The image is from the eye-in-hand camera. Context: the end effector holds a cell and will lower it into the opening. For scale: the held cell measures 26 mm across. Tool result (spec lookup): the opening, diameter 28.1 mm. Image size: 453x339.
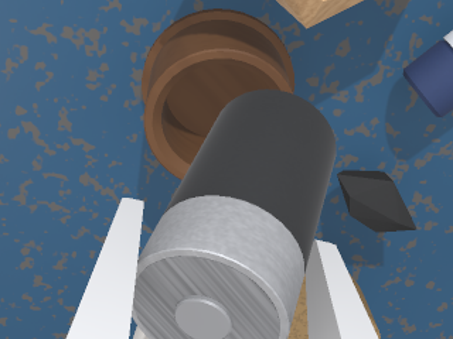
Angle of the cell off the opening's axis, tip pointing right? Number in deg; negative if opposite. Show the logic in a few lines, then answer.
Tip at (273, 144)
50 mm back along its center line: (204, 315)
If it were straight, that would be at (306, 300)
The difference has a component of 104.0 px left
At about 6.74 px/mm, that's 104.0 / 6.74 = 15.4 mm
Its rear end leans asin(15.4 / 50) = 18° that way, so its tip points right
So: 18

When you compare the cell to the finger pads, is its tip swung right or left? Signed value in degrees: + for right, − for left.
16

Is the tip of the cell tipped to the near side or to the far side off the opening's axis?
Near side

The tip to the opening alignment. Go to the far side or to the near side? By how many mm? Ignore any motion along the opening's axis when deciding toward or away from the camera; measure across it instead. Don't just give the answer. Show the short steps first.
Tip at (273, 144), opening at (220, 124)
Gap along the axis ≈ 19.2 mm
Pushed straight in, it lands at (265, 107)
Its miss has a component of 9.8 px to the near side
Scale that way ≈ 3.92 px/mm
Offset = 9.8 / 3.92 = 2.5 mm
So: Far side, 2.5 mm

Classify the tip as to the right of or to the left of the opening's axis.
Right
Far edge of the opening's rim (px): (229, 175)
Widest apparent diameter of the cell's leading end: 125 px
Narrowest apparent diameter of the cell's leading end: 104 px
